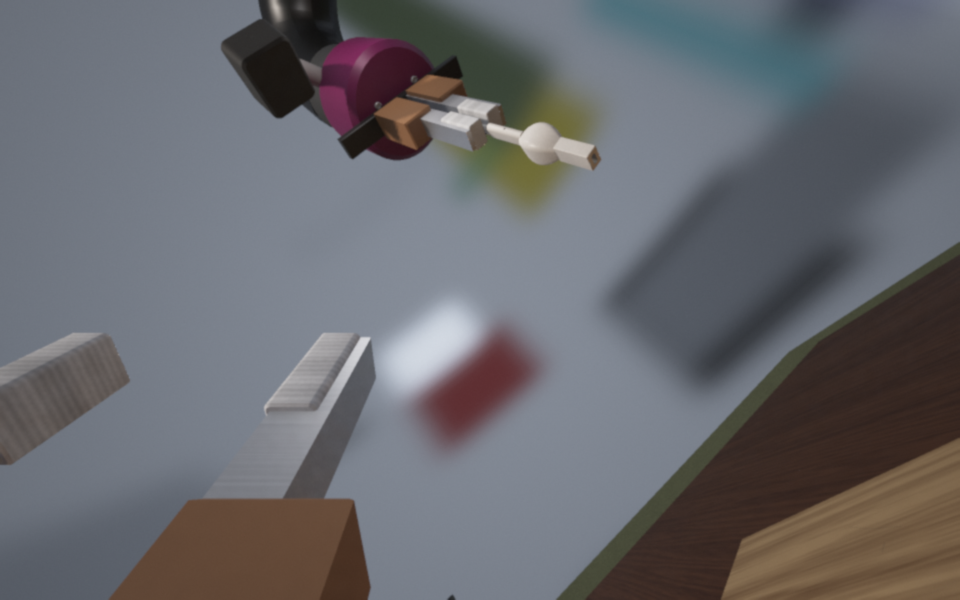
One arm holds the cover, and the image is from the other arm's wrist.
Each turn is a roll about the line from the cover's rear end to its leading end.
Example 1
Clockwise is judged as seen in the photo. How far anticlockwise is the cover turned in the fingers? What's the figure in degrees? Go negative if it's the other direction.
19
